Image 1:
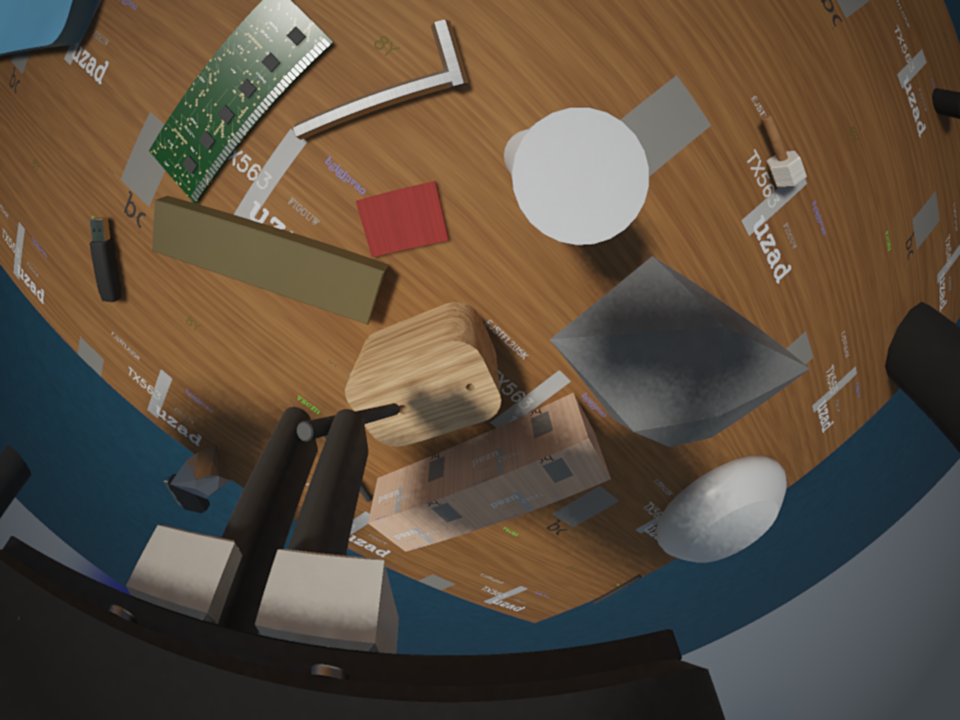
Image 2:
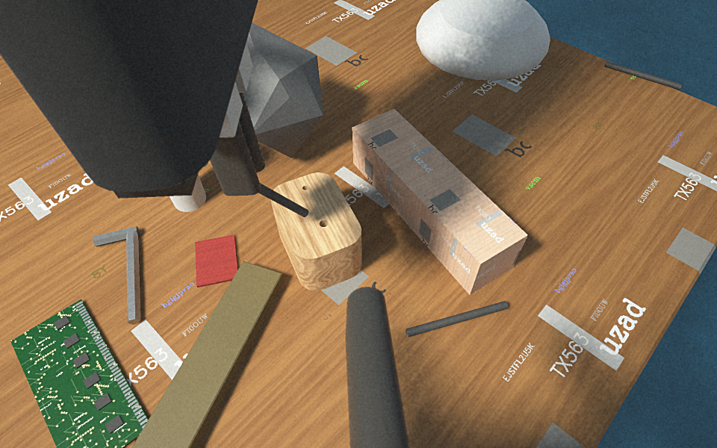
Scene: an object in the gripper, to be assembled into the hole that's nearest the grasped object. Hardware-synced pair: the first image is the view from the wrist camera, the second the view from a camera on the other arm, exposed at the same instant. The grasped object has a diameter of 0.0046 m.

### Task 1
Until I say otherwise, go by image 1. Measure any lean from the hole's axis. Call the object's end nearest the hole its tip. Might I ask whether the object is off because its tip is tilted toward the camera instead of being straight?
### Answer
No
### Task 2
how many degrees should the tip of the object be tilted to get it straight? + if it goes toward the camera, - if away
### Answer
+30°
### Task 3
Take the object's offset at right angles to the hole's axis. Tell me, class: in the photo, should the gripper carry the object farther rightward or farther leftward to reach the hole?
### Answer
It should carry it farther rightward.
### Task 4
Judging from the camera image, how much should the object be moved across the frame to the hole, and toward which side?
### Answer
3.2 mm toward the right
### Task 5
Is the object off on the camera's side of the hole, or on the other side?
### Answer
the camera's side
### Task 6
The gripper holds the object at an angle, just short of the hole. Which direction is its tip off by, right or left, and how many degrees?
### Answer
Right, 19 degrees
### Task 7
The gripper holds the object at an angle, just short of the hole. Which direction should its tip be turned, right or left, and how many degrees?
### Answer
Left, 19 degrees
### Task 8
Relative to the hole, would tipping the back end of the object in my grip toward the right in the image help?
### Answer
Yes
